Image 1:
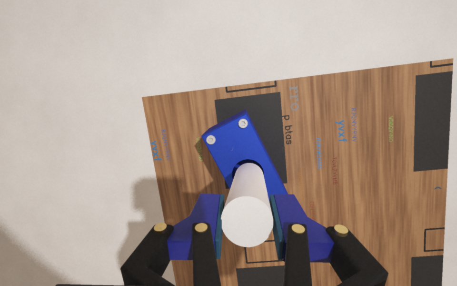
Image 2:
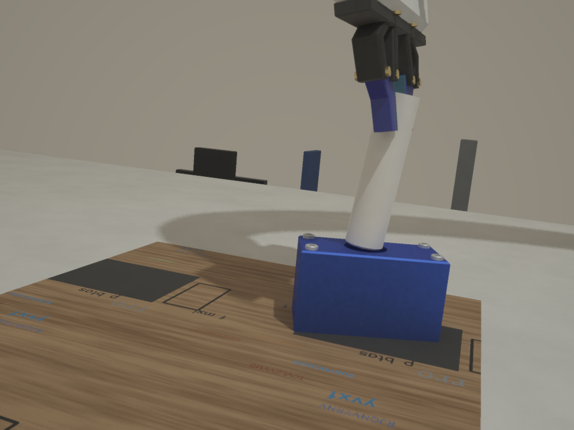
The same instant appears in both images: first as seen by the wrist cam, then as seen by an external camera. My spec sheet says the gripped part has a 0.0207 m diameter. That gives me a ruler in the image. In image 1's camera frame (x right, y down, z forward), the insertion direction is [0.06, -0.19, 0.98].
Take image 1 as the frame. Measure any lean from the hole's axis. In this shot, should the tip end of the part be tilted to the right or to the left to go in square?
It should be tilted to the left.

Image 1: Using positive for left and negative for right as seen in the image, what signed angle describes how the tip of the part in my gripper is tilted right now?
-1.7°

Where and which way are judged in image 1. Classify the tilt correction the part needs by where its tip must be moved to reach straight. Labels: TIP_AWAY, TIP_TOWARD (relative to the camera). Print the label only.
TIP_TOWARD

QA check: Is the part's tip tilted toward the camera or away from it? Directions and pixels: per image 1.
The tip is tilted 6.6° away from the camera.

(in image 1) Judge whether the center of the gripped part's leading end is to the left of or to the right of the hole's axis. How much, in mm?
right, 0.8 mm

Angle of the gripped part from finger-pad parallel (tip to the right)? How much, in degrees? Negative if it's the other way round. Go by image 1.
3.1

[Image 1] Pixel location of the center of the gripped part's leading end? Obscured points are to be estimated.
(249, 176)

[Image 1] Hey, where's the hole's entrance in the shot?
(247, 174)

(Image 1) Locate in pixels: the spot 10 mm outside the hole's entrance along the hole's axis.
(248, 179)

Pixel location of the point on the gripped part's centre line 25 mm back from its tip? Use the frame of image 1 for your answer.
(248, 185)

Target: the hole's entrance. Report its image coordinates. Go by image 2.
(365, 247)

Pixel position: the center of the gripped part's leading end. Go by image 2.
(363, 244)

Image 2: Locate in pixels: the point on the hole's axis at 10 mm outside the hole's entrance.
(367, 229)

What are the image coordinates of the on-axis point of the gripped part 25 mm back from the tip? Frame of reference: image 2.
(374, 200)

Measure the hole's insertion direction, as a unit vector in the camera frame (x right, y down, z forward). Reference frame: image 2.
[-0.09, 0.98, 0.18]

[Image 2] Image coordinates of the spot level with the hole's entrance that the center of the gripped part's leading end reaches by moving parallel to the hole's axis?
(363, 247)

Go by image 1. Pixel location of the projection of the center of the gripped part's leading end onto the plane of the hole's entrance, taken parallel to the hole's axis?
(249, 176)
